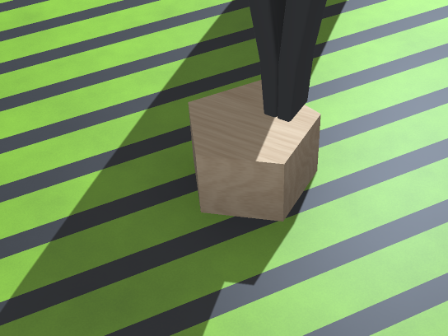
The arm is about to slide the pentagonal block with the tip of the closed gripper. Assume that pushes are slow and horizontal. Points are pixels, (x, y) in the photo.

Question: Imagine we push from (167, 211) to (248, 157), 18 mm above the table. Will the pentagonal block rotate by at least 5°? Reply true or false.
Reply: false
